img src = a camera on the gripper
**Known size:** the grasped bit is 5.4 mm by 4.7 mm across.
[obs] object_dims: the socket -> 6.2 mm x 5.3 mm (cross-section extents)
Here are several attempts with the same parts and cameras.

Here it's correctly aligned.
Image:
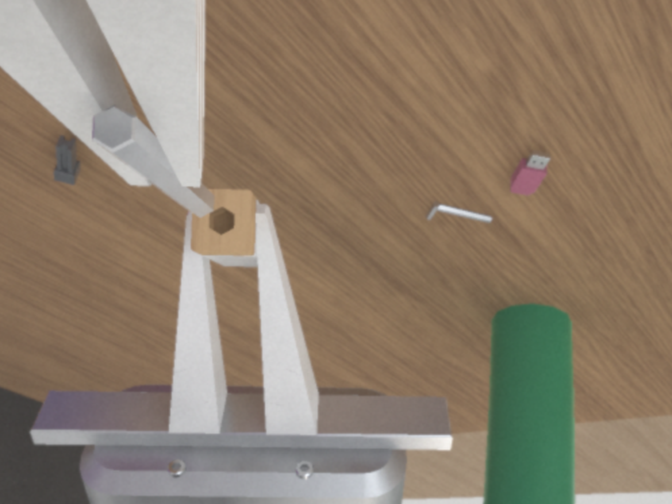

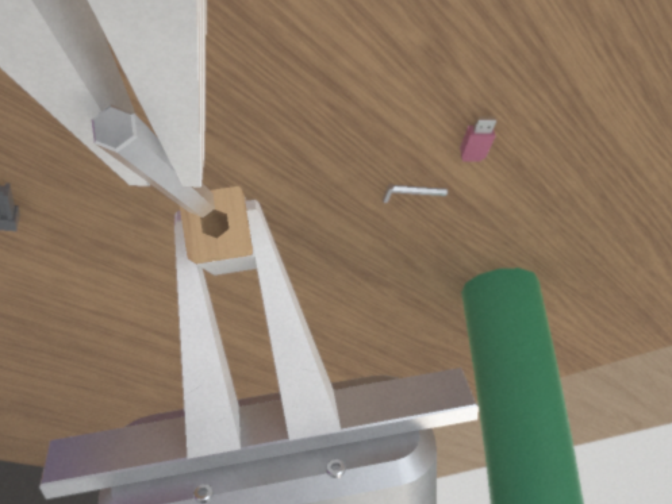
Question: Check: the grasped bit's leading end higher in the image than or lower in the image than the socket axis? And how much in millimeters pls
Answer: higher, 1.6 mm

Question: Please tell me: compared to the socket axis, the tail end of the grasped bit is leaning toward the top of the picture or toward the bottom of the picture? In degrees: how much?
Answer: 0°
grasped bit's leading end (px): (201, 203)
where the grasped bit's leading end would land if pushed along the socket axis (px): (210, 215)
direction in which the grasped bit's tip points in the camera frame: [-0.03, 0.08, 1.00]

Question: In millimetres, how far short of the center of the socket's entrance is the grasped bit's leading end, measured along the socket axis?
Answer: Can't tell exactly when looking along the axis: about 5 to 21 mm. A look from the side would settle it.

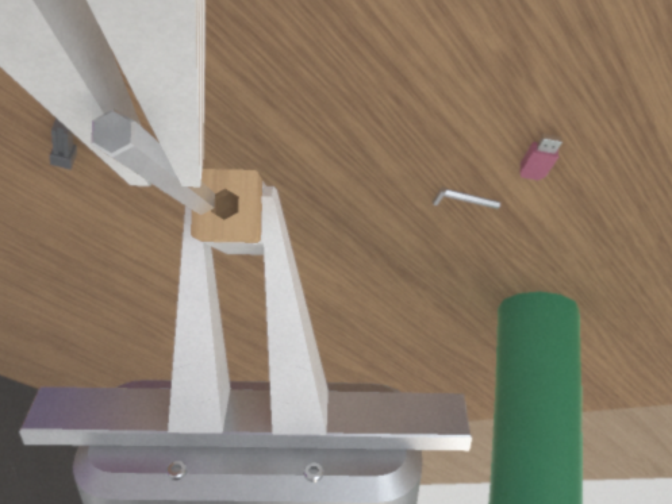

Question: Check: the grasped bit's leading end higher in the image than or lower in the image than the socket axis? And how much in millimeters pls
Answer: lower, 0.6 mm

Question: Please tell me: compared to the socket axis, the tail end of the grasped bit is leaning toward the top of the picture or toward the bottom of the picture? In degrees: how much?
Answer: 0°
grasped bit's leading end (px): (201, 200)
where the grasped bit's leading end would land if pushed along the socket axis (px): (210, 207)
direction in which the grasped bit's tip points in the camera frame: [-0.03, 0.06, 1.00]

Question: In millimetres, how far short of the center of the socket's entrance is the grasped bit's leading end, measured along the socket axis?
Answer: Can't tell exactly when looking along the axis: about 0 to 15 mm. A look from the side would settle it.

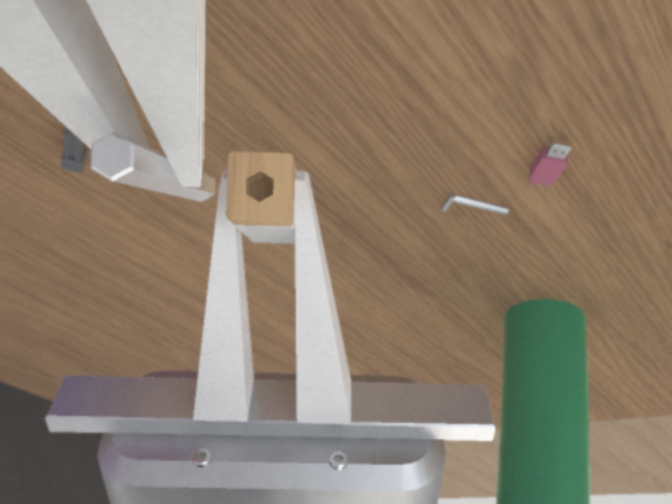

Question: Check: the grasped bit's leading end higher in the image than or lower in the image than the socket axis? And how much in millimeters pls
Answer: lower, 2.0 mm

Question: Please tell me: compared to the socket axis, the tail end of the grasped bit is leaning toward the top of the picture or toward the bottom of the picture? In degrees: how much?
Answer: down, 7°
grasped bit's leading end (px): (202, 186)
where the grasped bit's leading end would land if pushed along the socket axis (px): (212, 196)
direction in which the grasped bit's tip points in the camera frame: [-0.02, -0.04, 1.00]

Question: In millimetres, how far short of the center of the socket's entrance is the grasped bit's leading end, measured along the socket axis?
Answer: Can't tell exactly when looking along the axis: about 2 to 17 mm. A look from the side would settle it.
